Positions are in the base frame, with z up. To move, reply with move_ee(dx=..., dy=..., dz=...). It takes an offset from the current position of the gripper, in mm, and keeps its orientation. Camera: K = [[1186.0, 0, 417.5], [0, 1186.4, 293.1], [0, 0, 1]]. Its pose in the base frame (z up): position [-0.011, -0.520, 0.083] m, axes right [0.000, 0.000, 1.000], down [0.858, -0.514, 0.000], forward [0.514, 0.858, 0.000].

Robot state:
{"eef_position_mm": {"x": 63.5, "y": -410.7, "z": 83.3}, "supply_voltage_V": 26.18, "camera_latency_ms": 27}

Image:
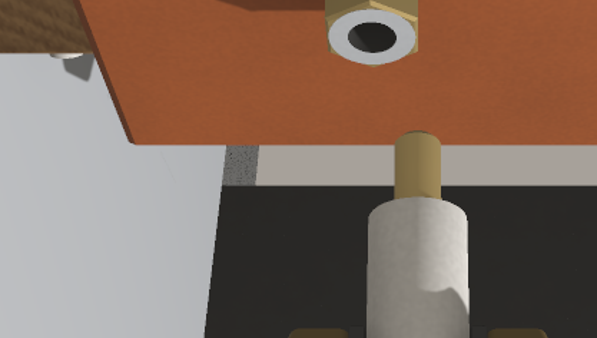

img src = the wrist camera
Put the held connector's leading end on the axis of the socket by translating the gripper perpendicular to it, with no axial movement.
move_ee(dx=-0.8, dy=-0.5, dz=-5.6)

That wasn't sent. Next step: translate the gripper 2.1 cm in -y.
move_ee(dx=0.0, dy=-21.0, dz=0.0)
